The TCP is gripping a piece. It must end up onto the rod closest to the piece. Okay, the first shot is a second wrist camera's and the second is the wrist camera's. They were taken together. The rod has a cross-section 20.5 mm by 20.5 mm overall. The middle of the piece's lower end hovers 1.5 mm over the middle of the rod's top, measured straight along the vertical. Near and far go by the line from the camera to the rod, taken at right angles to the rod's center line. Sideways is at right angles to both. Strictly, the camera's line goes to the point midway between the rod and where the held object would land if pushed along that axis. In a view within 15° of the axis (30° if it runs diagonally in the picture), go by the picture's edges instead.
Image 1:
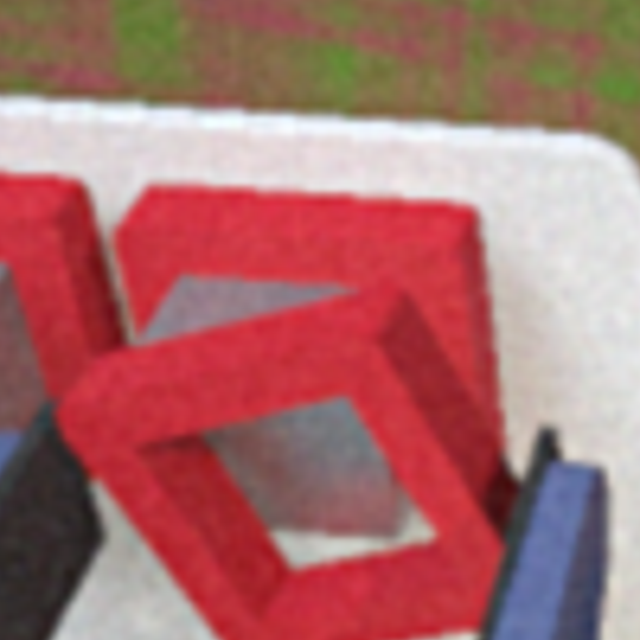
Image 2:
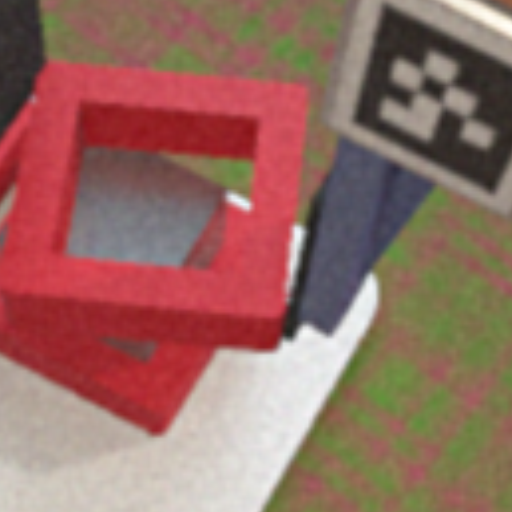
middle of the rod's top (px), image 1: (271, 447)
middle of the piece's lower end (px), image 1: (334, 459)
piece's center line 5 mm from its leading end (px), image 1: (312, 497)
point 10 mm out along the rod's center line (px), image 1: (230, 526)
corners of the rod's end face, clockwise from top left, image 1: (133, 347), (371, 364), (400, 541), (178, 525)
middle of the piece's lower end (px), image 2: (160, 226)
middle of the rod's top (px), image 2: (113, 214)
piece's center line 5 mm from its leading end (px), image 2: (158, 199)
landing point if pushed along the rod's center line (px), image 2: (160, 234)
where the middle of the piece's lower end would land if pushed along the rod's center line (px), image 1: (339, 448)
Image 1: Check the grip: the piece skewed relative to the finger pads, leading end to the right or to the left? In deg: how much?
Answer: right, 5 degrees
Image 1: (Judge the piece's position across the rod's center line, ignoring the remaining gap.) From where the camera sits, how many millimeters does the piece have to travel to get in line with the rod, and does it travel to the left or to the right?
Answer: 5.2 mm, to the left
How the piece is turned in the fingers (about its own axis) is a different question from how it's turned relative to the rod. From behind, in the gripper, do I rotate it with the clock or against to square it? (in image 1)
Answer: with
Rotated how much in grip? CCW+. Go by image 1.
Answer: +22°
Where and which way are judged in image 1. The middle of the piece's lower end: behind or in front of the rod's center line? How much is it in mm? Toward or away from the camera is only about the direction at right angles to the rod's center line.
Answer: in front, 3.3 mm
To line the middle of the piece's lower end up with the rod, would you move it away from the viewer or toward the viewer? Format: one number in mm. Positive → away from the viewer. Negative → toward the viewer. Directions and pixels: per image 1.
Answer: +3.3
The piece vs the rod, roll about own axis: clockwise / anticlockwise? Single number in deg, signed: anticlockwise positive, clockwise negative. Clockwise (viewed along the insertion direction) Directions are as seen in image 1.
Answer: +22
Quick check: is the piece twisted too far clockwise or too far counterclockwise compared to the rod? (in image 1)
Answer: counterclockwise
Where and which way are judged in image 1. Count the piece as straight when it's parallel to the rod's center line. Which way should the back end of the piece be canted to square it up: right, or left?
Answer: It should be canted right.
